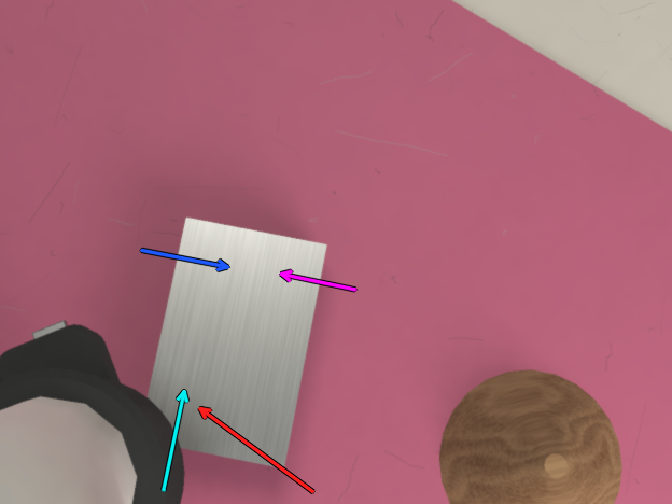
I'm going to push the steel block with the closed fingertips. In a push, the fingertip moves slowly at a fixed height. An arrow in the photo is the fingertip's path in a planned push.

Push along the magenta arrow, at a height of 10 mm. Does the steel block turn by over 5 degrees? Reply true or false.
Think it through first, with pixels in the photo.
The push goes from (354, 289) to (281, 274).
In the photo, it goes mostly left.
The center of mass is at (235, 343).
The push's line passes above the center of mass.
Pushing left, above the center of mass, turns it counterclockwise.
Answer: true
